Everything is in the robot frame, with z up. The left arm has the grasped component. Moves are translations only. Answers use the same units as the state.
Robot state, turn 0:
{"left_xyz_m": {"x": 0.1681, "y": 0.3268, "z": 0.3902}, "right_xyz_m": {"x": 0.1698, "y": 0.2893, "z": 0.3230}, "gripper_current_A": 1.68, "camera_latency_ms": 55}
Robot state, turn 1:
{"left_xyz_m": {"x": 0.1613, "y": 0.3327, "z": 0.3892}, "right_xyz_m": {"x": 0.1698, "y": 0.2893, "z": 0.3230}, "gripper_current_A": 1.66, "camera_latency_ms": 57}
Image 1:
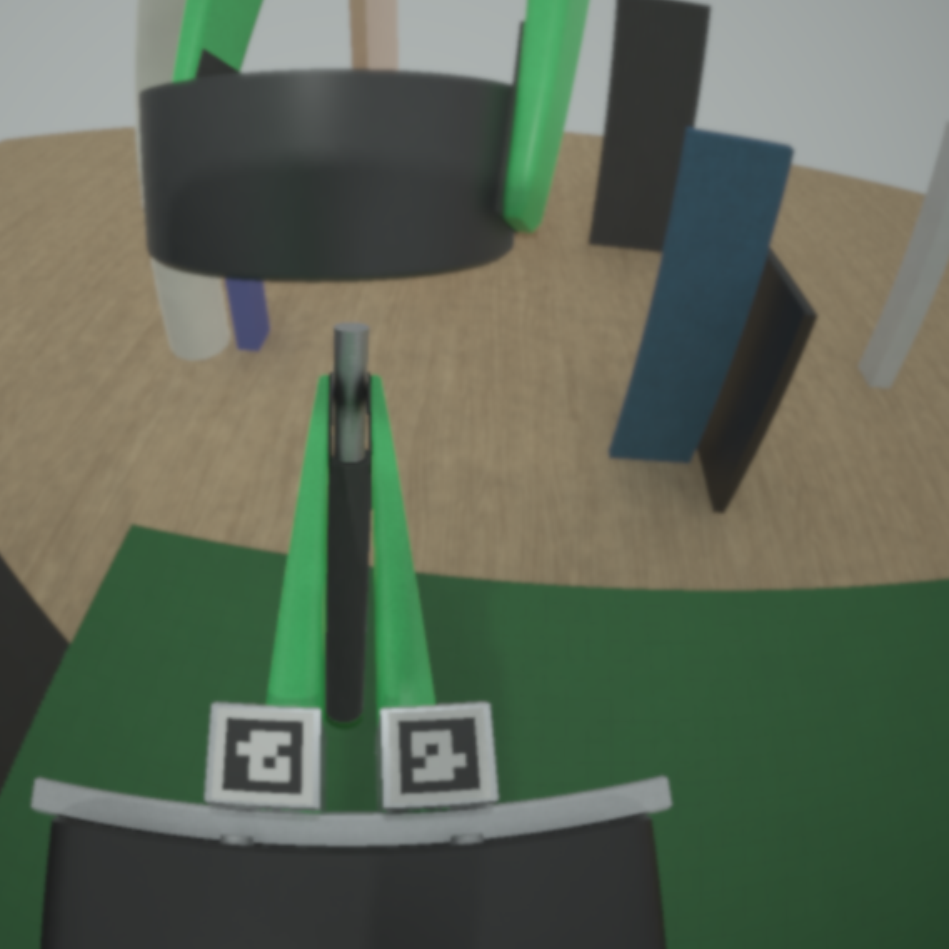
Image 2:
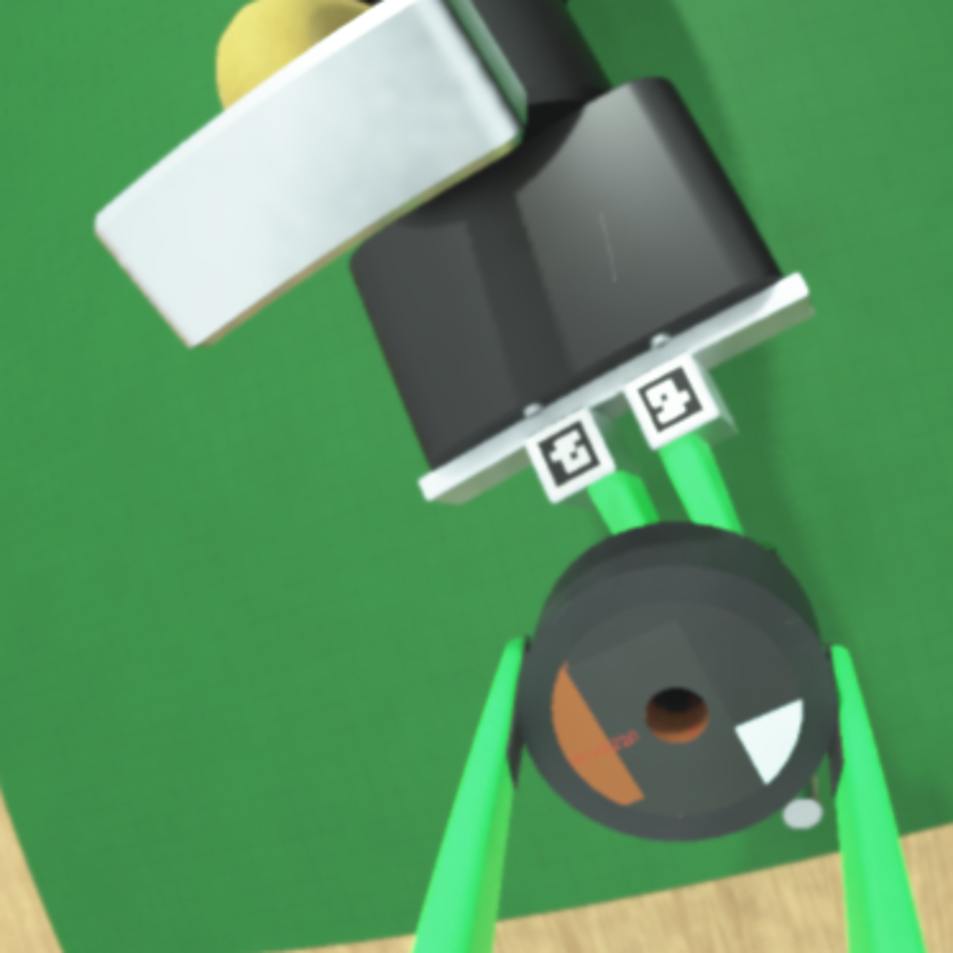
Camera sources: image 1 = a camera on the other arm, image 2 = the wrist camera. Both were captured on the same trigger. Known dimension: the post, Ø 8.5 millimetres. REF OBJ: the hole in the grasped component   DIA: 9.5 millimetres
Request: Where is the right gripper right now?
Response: {"x": 0.1698, "y": 0.2893, "z": 0.3230}
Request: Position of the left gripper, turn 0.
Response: {"x": 0.1681, "y": 0.3268, "z": 0.3902}
